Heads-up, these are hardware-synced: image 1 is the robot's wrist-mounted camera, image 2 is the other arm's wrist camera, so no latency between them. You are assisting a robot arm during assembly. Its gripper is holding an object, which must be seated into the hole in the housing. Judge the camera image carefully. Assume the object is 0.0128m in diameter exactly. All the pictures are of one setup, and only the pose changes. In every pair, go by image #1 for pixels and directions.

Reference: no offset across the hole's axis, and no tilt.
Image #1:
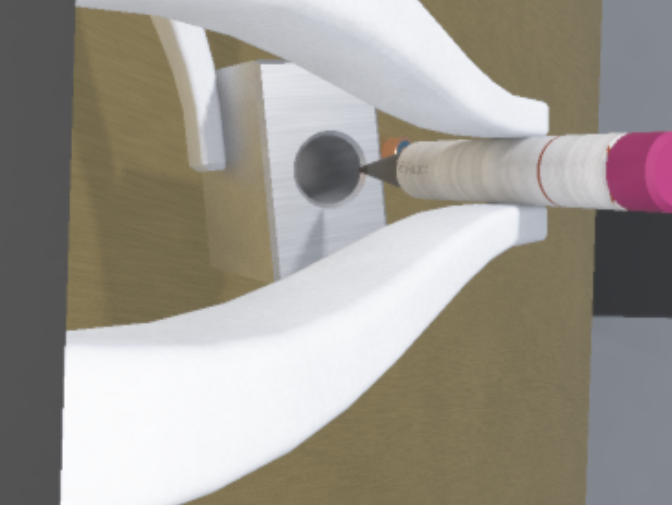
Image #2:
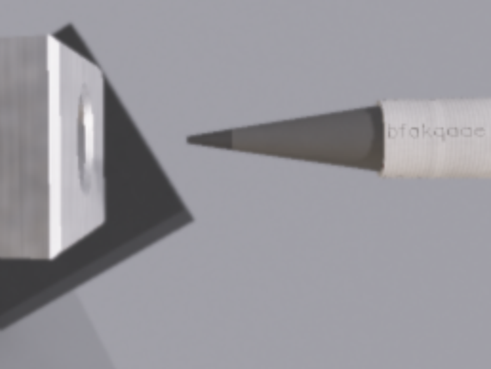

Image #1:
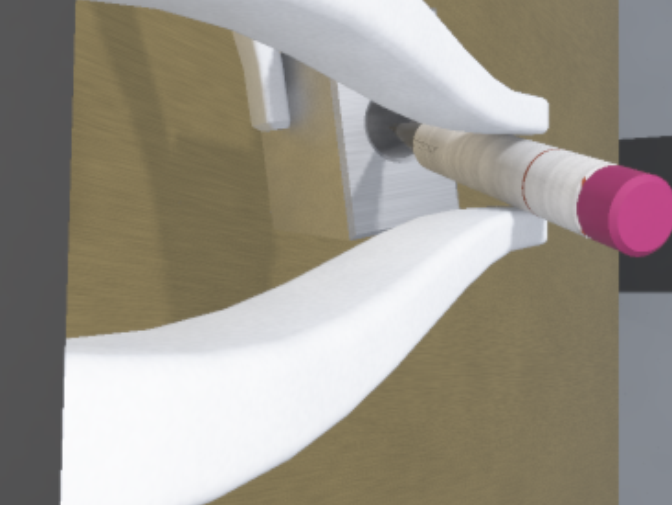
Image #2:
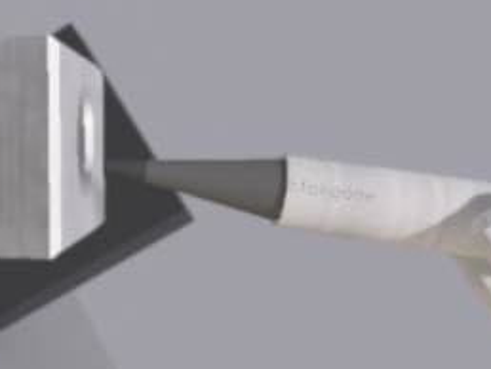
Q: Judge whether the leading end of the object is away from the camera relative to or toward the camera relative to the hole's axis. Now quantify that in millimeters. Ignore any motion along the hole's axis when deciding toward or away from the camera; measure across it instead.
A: 4.3 mm toward

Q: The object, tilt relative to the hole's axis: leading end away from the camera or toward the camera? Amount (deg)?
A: 8.2 deg away

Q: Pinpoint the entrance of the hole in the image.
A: (400, 123)

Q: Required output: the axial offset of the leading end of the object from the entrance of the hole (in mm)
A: 2.9

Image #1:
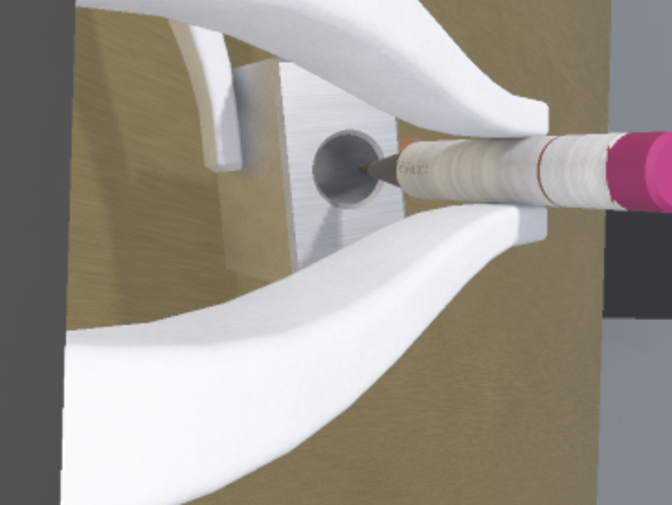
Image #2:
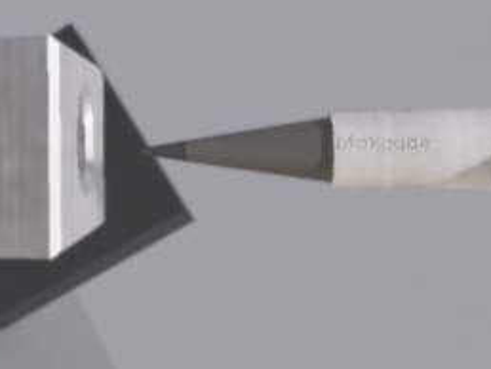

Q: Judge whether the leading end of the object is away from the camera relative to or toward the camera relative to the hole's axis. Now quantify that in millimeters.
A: 1.9 mm toward

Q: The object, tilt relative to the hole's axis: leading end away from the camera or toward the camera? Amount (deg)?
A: 0.2 deg toward

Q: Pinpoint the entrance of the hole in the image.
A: (350, 169)

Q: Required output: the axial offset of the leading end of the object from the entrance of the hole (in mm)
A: 9.9

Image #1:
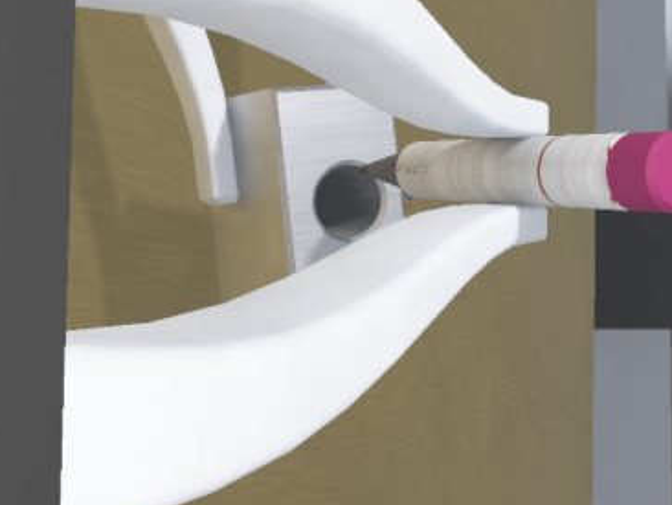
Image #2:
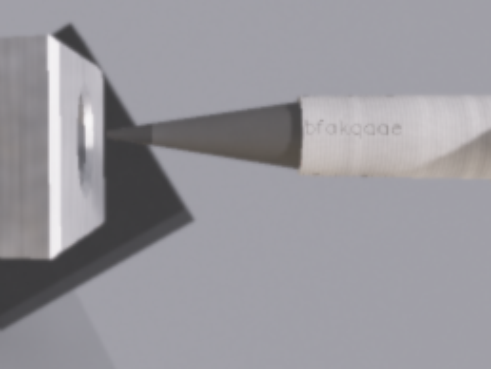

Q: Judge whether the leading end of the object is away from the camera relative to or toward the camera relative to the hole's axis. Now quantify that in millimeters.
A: 0.1 mm away

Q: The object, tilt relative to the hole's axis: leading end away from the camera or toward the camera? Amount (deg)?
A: 0.8 deg away

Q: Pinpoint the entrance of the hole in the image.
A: (350, 200)

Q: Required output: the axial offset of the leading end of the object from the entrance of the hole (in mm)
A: 4.6

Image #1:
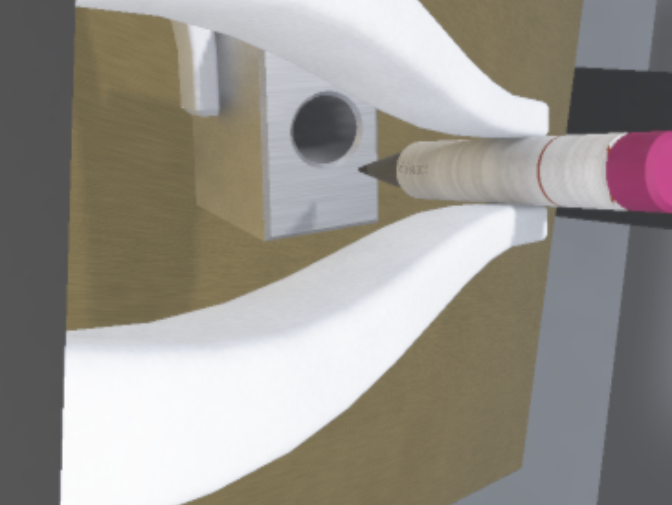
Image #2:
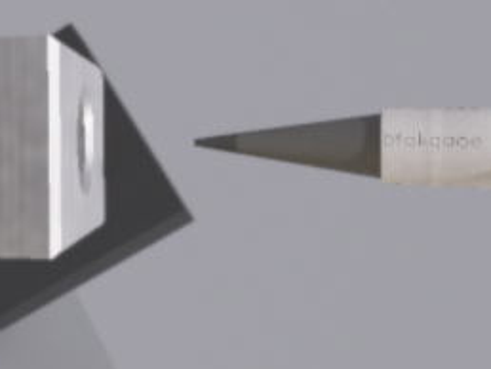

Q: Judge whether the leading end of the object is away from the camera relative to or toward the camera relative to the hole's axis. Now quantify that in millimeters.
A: 2.3 mm away

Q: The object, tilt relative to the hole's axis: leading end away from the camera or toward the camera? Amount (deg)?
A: 4.7 deg away

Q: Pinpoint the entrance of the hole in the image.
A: (327, 130)

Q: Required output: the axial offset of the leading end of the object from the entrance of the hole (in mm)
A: 18.6
